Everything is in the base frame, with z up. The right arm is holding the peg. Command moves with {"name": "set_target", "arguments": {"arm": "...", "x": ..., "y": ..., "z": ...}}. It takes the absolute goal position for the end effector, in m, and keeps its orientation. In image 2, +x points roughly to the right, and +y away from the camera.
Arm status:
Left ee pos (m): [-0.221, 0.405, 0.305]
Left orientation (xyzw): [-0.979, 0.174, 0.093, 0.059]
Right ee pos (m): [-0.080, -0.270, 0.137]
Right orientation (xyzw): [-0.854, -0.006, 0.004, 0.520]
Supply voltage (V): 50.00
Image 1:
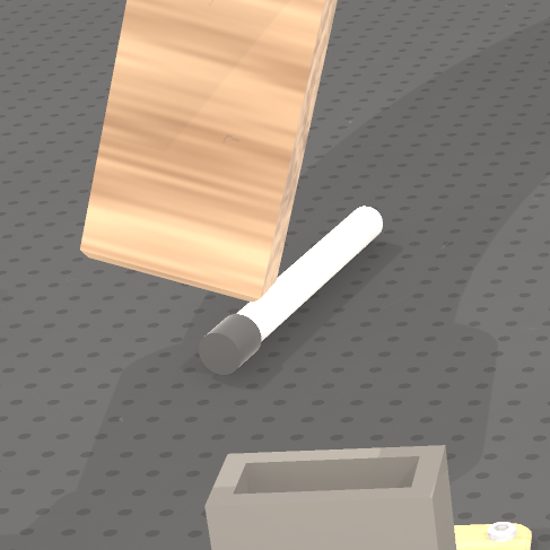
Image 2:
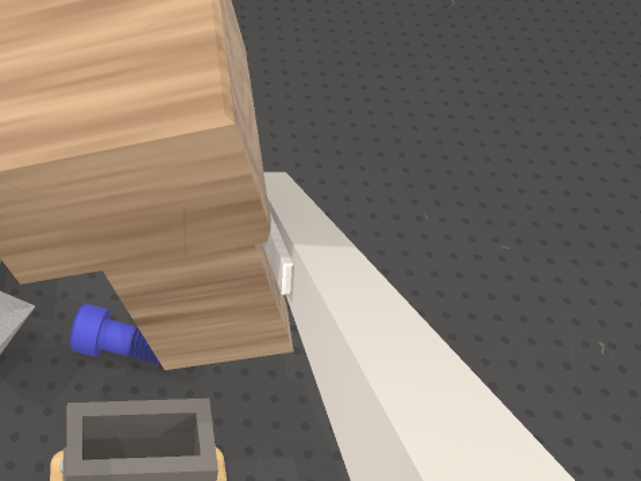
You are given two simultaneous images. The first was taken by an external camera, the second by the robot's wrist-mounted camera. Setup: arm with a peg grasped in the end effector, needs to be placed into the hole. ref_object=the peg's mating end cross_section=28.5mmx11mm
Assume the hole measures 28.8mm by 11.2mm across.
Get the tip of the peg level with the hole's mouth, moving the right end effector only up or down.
{"name": "set_target", "arguments": {"arm": "right", "x": -0.080, "y": -0.270, "z": 0.100}}
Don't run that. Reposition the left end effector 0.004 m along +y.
{"name": "set_target", "arguments": {"arm": "left", "x": -0.221, "y": 0.409, "z": 0.305}}
